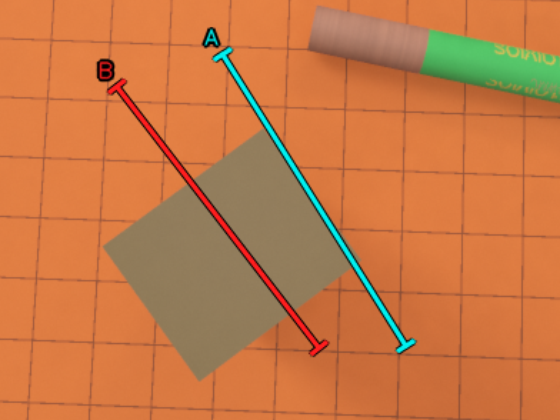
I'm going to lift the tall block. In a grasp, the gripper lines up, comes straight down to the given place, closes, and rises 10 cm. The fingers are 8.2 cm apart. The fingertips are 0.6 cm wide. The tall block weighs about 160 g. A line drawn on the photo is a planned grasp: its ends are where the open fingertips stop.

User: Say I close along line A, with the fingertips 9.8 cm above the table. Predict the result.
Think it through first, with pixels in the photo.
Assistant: Open fingertips: [222, 54] and [405, 345]
Way in: clear.
The fingers overlap it by 2.3 cm from their tips.
Width at the pads: 3.4 cm
Once gripped, the pads press on it head-on.
Weight: about 160 g
Center of mass: [244, 248], 2.1 cm horizontally from the middle of where it's gripped
The pads can hold that.
Answer: It's held firmly, and lifts cleanly.
